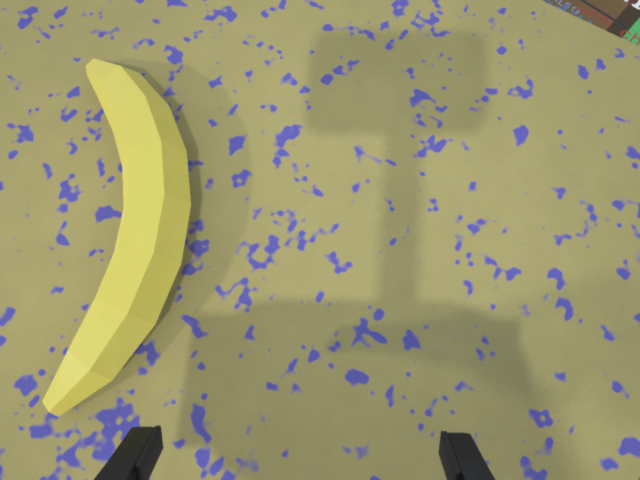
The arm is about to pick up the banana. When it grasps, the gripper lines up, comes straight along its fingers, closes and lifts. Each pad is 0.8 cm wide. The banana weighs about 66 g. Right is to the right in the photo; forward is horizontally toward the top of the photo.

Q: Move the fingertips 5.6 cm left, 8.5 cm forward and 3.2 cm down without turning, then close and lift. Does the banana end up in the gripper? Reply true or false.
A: true

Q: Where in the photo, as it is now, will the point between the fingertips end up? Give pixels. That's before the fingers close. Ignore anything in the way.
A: [174, 209]

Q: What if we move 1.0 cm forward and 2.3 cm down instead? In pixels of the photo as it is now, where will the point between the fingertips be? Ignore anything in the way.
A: [303, 400]

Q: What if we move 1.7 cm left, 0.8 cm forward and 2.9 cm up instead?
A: [225, 419]

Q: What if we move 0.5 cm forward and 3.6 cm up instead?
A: [294, 435]

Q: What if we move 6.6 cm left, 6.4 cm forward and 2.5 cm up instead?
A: [67, 205]
